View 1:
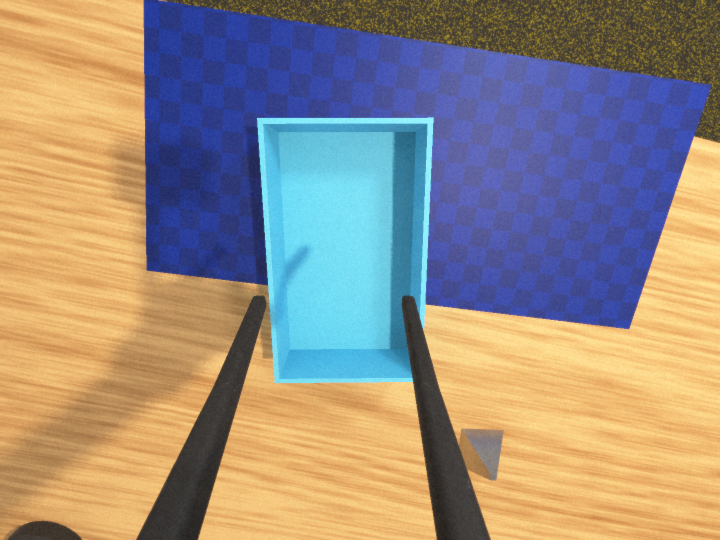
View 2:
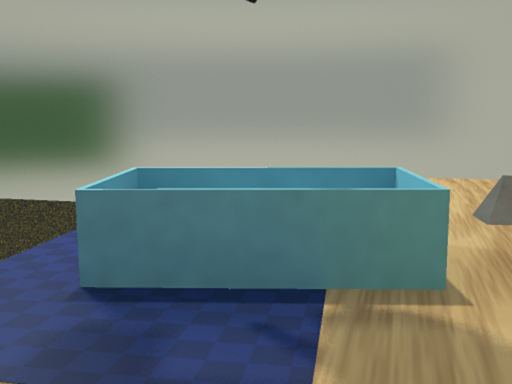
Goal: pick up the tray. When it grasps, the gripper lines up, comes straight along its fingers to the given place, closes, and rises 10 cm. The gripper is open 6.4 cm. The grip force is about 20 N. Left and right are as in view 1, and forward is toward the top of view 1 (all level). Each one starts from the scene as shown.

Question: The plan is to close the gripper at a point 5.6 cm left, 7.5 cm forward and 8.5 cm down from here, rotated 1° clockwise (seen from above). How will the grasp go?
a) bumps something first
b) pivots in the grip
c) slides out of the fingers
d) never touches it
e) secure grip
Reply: d

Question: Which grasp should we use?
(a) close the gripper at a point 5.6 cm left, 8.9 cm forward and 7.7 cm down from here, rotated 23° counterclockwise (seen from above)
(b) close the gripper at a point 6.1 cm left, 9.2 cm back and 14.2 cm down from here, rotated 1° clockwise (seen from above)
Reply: (b)

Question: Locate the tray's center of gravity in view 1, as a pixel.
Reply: (348, 252)

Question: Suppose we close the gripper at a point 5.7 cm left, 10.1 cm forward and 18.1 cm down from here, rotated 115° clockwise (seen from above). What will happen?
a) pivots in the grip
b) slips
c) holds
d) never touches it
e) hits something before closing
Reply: e

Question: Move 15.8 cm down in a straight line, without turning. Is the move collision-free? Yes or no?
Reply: Yes

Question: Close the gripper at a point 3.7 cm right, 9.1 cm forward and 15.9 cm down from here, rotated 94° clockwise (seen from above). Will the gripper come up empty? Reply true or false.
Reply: false

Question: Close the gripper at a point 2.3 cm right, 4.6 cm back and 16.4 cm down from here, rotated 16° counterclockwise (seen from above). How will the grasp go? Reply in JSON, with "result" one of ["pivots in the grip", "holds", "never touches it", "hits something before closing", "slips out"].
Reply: {"result": "hits something before closing"}

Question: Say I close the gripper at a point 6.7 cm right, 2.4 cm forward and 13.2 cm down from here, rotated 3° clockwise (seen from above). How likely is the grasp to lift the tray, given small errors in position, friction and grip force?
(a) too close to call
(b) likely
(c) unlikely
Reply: b

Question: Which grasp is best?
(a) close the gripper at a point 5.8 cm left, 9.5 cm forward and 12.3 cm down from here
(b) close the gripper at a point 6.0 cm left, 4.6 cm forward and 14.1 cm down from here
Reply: (b)
